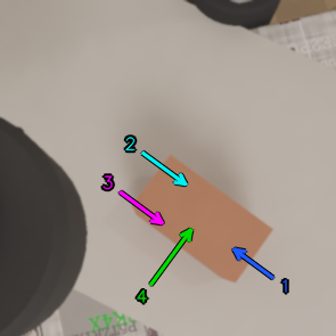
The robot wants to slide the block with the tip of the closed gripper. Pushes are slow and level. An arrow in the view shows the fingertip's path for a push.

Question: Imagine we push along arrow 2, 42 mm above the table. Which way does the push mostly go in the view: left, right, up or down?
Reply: right

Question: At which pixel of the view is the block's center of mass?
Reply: (198, 221)

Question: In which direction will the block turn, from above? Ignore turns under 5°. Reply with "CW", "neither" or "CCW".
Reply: CW
